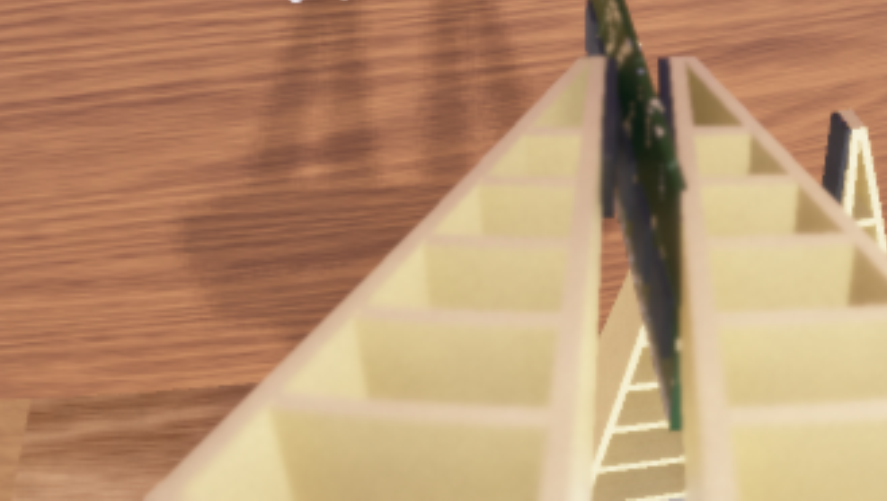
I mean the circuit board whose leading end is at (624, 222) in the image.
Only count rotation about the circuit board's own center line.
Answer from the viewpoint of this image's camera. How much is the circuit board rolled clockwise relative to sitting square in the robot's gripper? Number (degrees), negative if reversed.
-9
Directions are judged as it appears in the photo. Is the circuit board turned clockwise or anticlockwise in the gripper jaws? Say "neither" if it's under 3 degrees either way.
anticlockwise
